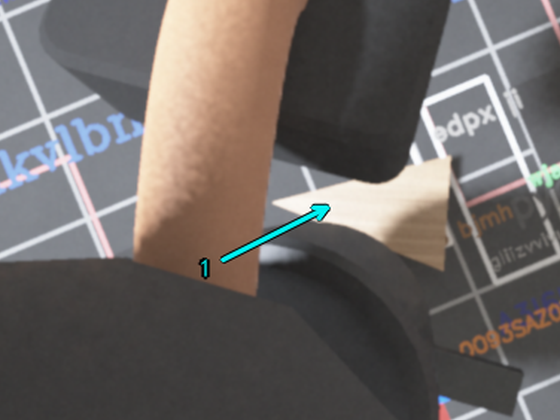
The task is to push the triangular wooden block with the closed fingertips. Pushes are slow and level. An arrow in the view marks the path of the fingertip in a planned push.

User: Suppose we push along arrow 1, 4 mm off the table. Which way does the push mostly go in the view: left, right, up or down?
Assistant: right

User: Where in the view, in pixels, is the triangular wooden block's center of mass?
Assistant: (389, 209)

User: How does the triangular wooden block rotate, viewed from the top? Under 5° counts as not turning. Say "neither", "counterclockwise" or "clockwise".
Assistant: clockwise
